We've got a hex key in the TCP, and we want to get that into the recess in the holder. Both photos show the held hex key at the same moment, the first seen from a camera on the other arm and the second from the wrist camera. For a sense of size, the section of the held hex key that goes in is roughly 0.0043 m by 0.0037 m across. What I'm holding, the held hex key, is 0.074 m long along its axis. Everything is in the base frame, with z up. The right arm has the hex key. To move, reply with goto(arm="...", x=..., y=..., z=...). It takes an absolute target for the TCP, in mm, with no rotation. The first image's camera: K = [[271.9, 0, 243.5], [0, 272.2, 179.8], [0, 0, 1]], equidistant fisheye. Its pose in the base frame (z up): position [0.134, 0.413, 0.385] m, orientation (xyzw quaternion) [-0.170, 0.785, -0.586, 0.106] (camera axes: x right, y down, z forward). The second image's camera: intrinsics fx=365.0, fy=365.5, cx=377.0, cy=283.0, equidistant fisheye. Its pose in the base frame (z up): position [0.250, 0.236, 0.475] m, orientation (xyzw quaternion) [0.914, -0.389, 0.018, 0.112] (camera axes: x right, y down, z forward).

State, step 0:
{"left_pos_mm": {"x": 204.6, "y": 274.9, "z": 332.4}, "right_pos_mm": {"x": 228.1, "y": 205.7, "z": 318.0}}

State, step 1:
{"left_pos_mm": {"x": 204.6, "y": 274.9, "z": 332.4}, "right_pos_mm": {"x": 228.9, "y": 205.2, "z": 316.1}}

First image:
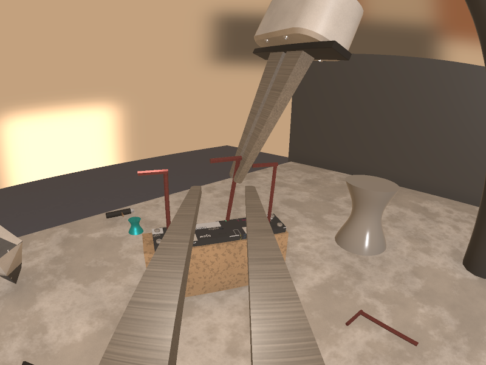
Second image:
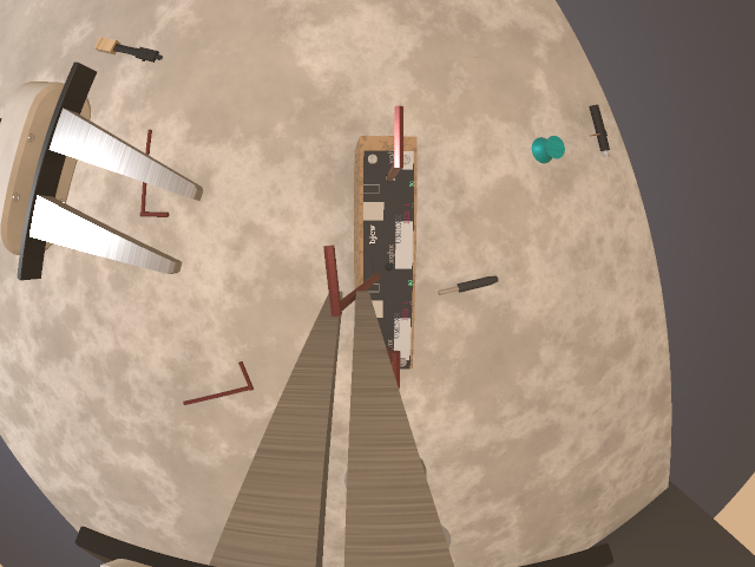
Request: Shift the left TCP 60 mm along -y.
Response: goto(arm="left", x=204.6, y=214.9, z=332.4)
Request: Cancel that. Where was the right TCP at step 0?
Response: {"x": 228.1, "y": 205.7, "z": 318.0}
